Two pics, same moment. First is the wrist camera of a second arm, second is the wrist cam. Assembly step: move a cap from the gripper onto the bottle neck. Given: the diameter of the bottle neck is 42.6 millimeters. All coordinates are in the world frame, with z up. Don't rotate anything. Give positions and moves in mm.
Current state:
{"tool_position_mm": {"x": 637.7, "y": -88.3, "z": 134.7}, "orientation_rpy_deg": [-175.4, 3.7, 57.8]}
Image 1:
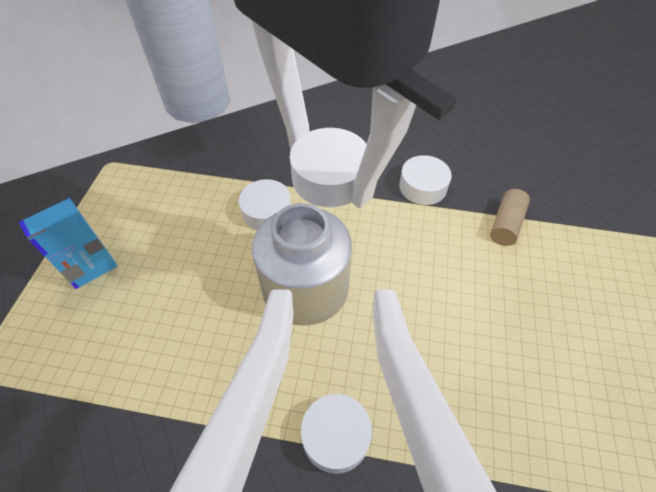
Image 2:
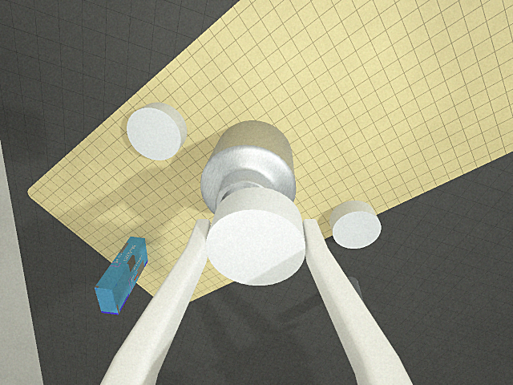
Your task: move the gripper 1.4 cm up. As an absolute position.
{"x": 637.7, "y": -88.3, "z": 148.7}
